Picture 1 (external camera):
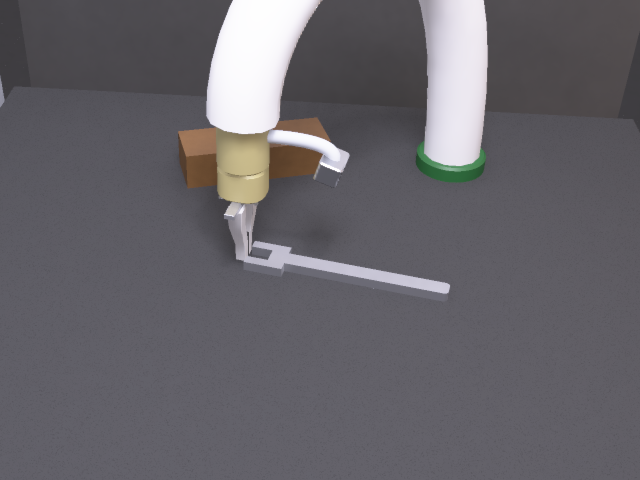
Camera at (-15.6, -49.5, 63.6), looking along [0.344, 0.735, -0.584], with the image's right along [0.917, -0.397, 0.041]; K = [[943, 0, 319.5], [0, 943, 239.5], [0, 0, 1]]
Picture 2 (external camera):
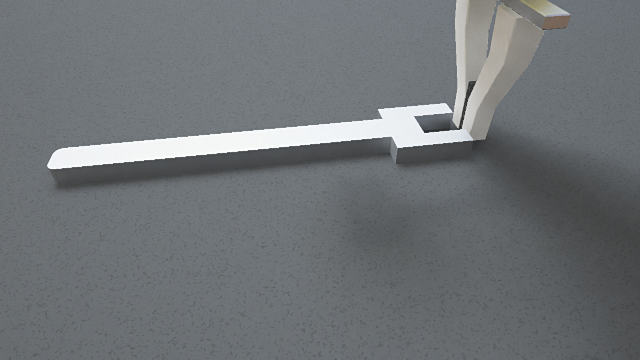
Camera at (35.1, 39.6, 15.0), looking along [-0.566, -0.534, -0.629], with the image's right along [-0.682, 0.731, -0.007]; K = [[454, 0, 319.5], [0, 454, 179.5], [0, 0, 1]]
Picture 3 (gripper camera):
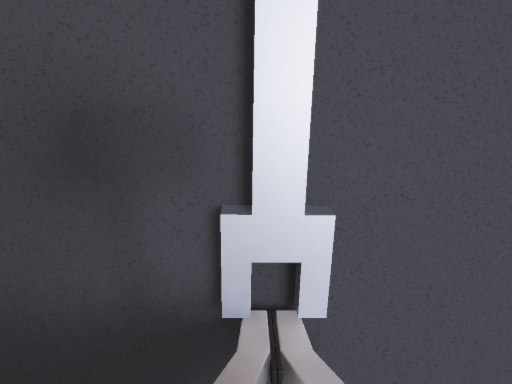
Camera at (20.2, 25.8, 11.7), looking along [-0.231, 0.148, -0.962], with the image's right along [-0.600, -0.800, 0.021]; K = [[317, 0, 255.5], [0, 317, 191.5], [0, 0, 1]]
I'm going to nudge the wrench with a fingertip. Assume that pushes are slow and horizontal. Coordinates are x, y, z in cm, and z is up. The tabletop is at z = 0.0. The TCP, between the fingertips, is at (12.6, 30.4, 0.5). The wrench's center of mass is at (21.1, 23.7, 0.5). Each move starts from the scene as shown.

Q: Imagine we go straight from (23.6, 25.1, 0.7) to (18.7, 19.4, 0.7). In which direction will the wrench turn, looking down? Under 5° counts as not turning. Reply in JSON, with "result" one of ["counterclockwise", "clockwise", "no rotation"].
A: {"result": "clockwise"}

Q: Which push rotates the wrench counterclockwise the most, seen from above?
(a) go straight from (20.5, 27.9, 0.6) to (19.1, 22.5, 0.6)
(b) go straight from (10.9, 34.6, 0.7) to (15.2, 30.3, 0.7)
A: (a)

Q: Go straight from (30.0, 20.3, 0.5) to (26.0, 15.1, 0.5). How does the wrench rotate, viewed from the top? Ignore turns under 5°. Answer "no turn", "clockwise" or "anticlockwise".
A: clockwise
